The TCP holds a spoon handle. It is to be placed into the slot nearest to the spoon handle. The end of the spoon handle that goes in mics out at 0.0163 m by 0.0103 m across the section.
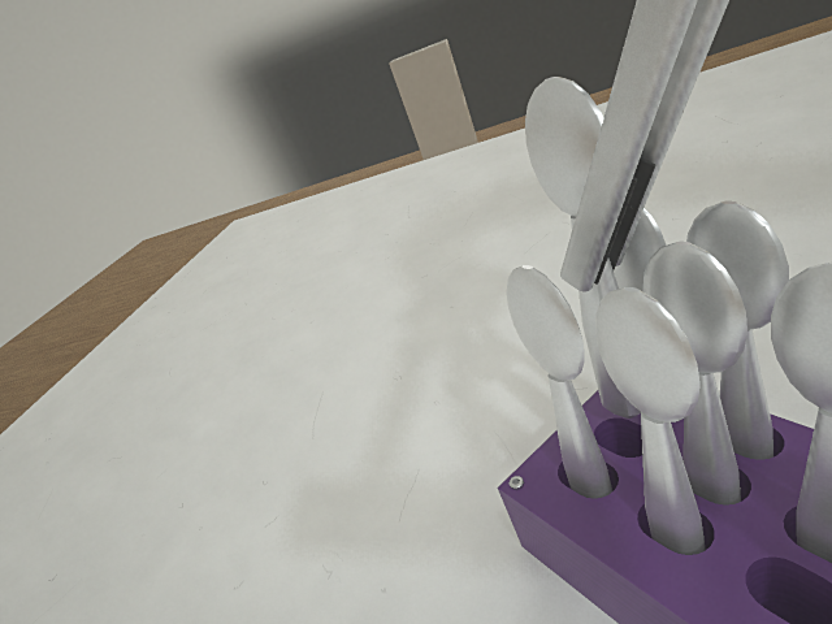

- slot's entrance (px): x=623, y=436
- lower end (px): x=624, y=411
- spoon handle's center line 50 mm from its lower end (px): x=601, y=302
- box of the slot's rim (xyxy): [593, 418, 654, 457]
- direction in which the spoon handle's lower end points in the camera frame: [0.35, 0.81, 0.48]
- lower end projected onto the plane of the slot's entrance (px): x=627, y=424
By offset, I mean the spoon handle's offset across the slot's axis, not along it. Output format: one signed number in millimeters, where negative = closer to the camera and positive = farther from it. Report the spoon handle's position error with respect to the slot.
6.1
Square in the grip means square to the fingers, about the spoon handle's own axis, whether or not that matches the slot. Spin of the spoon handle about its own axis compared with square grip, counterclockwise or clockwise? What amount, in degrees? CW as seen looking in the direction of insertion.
counterclockwise, 7°
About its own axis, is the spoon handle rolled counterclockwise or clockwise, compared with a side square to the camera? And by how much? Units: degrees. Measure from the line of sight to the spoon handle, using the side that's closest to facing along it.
clockwise, 36°
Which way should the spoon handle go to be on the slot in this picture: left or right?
left
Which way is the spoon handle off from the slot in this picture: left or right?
right
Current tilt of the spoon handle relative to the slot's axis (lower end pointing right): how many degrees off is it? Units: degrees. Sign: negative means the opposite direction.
0
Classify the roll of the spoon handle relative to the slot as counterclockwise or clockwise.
counterclockwise
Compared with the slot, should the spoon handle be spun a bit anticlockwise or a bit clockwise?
clockwise
